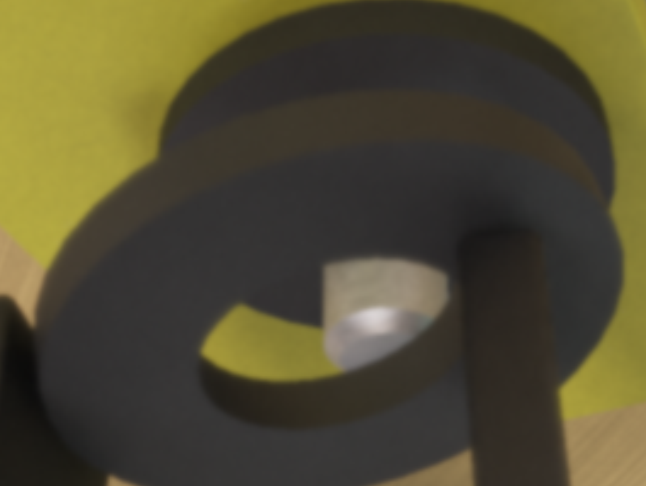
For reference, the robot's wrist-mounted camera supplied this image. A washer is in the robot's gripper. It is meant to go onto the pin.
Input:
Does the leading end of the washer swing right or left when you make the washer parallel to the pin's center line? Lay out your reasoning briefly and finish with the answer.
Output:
Leading end at (322, 300)
10 mm back along its center line: (356, 420)
If it were straight, that would be at (323, 425)
The difference has a component of 33.4 px right
At about 15.47 px/mm, that's 33.4 / 15.47 = 2.2 mm
Its tail end leans asin(2.2 / 10) = 13° that way, so its leading end points left
Answer: right
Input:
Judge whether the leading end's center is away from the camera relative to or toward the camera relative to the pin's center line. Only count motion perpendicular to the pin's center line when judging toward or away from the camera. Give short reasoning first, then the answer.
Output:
Leading end at (322, 300), pin at (387, 358)
Gap along the axis ≈ 5.3 mm
Pushed straight on, it lands at (322, 239)
Its miss has a component of 120.5 px toward the camera
Scale that way ≈ 7.74 px/mm
Offset = 120.5 / 7.74 = 15.6 mm
Answer: toward
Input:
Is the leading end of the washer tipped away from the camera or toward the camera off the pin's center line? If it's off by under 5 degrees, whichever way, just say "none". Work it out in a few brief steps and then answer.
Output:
If it were straight, the washer would be seen about 54° from end-on
It's seen about 54° from end-on
Its tail end leans 54 - 54 = 0°
Answer: none
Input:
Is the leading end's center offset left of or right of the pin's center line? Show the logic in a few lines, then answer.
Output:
Leading end at (322, 300), pin at (387, 358)
Gap along the axis ≈ 5.3 mm
Pushed straight on, it lands at (322, 239)
Its miss has a component of 62.2 px left
Scale that way ≈ 13.26 px/mm
Offset = 62.2 / 13.26 = 4.7 mm
Answer: left
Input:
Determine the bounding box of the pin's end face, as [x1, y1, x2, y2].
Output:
[340, 332, 434, 383]
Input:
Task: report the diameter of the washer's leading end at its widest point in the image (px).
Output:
582 px
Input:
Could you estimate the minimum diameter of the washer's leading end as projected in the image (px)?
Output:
345 px
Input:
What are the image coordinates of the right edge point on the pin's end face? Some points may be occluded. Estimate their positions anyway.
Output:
(434, 357)
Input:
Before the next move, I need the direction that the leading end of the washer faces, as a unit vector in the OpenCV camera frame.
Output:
[-0.19, -0.79, 0.59]
